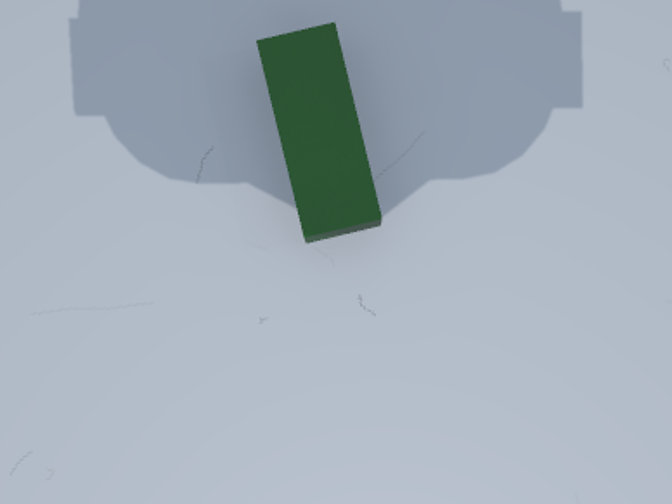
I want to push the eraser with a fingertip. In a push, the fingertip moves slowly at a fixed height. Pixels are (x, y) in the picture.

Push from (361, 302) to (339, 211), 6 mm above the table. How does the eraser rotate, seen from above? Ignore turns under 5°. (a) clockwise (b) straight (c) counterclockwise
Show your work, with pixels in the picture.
In the picture, it goes mostly up.
The center of mass is at (320, 135).
The push's line passes through the center of mass.
Pushing up, through the center of mass, slides it with almost no turn.
Answer: b
